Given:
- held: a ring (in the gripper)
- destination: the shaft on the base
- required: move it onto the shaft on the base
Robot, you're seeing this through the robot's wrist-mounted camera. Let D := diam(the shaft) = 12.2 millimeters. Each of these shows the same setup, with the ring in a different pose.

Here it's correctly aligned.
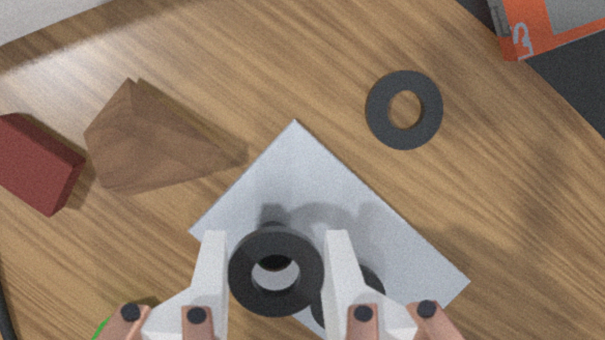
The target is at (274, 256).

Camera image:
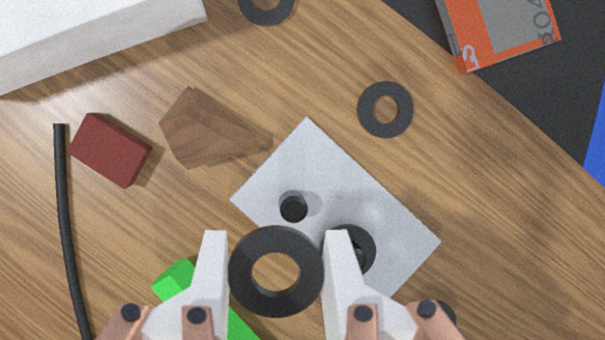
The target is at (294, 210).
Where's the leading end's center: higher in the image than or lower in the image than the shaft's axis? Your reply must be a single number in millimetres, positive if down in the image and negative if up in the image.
+2.5
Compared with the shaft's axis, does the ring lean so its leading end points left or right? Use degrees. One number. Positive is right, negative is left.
+2.0
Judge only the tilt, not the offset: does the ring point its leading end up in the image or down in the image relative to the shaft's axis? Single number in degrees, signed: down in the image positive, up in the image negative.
-1.5

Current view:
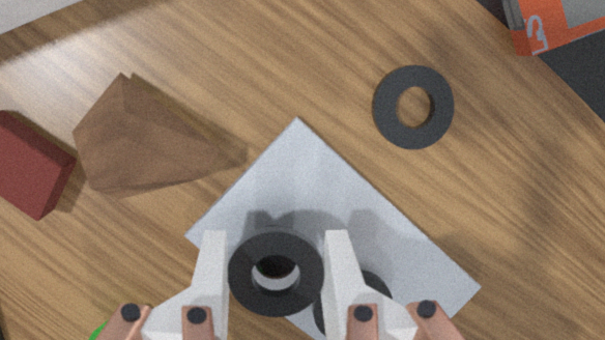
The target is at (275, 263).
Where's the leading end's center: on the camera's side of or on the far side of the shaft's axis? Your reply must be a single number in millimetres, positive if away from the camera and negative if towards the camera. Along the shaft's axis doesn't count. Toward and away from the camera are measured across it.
+1.7
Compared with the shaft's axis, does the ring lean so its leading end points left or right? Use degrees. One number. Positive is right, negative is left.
+2.2
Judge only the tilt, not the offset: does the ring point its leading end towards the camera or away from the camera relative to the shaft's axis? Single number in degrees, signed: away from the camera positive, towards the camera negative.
-0.5

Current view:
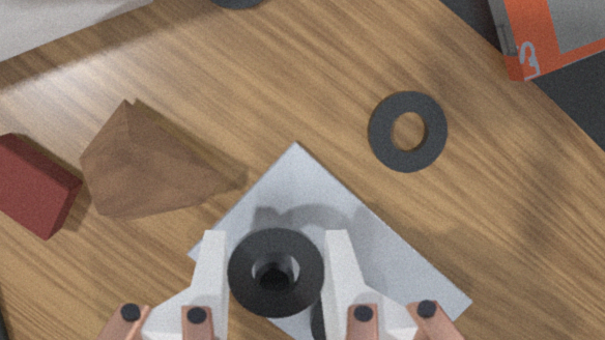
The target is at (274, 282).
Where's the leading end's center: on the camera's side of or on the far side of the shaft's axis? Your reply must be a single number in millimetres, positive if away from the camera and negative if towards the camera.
-6.9
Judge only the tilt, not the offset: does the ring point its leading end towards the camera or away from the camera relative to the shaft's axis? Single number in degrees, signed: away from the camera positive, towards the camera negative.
+6.8

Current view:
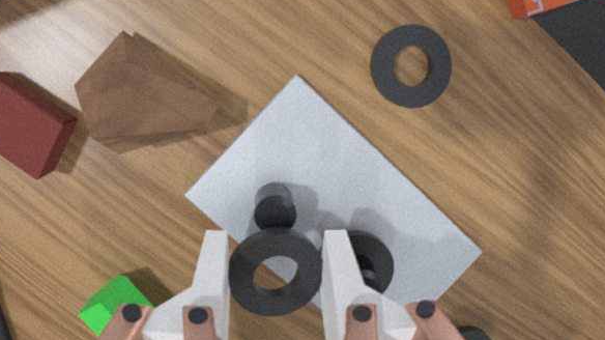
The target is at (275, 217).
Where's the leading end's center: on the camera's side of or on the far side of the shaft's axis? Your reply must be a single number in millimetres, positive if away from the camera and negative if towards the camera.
+14.7
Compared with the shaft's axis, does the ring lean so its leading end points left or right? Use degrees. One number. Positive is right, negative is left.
-9.5
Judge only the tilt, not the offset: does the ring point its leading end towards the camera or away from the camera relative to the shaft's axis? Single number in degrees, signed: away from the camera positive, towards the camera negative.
-5.6

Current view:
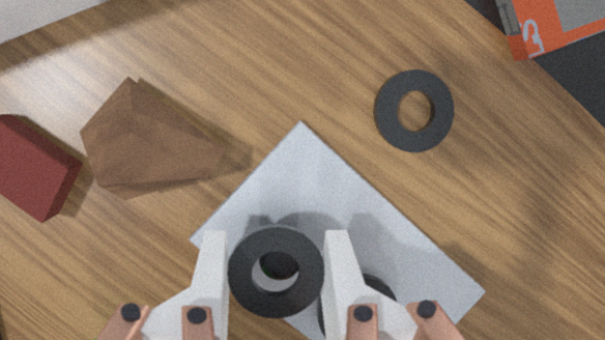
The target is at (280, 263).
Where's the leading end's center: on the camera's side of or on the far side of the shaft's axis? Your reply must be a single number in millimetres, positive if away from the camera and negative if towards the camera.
+1.4
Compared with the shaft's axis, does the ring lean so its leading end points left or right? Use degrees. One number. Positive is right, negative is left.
-2.1
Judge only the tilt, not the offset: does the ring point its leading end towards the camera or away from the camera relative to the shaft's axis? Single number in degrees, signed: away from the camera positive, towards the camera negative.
+3.5

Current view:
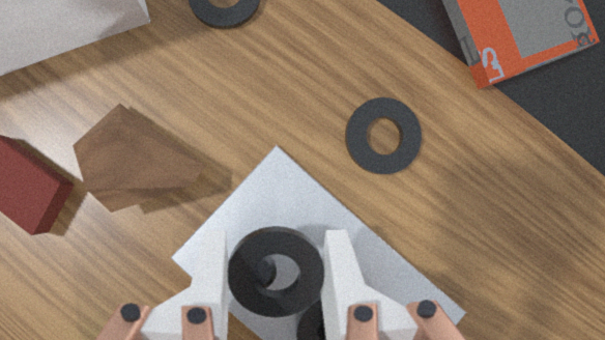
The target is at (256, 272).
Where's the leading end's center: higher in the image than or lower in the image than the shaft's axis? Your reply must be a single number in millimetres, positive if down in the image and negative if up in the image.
-1.7
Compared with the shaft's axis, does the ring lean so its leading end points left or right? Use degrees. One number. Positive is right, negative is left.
+0.2
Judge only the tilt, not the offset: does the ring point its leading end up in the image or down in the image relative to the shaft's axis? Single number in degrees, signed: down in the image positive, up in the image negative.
-15.2
